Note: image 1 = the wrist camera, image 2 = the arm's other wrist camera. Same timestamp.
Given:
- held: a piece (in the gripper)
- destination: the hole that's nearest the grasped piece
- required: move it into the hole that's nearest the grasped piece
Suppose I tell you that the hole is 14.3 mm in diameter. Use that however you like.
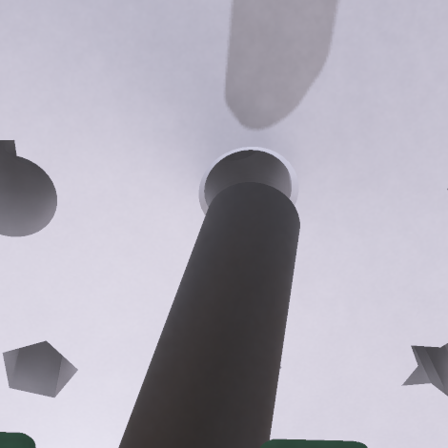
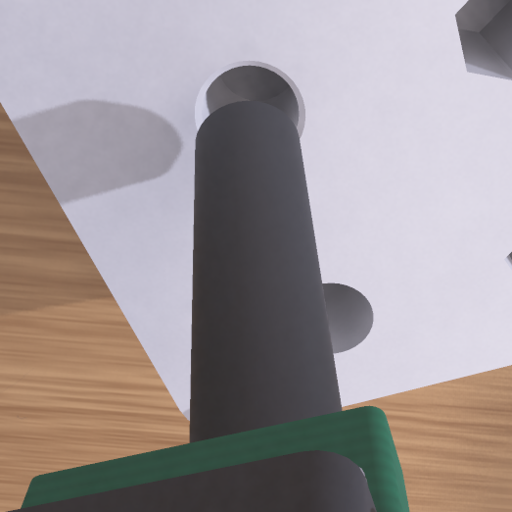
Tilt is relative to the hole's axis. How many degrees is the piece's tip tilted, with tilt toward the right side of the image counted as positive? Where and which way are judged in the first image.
13°
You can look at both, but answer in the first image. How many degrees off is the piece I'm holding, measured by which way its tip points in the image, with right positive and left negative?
13°
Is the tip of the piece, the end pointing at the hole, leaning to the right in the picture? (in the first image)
Yes
